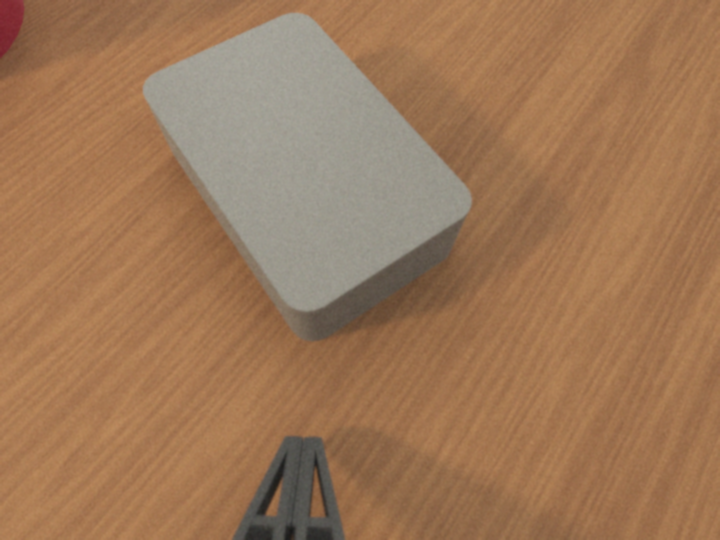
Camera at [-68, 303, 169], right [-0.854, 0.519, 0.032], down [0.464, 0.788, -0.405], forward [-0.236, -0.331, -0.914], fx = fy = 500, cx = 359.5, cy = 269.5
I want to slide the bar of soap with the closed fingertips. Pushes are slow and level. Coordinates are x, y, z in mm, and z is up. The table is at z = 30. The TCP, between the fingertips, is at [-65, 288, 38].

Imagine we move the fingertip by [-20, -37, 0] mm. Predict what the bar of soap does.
It slides along with almost no turn.

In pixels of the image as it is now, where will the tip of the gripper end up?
[302, 287]

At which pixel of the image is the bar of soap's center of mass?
[303, 168]
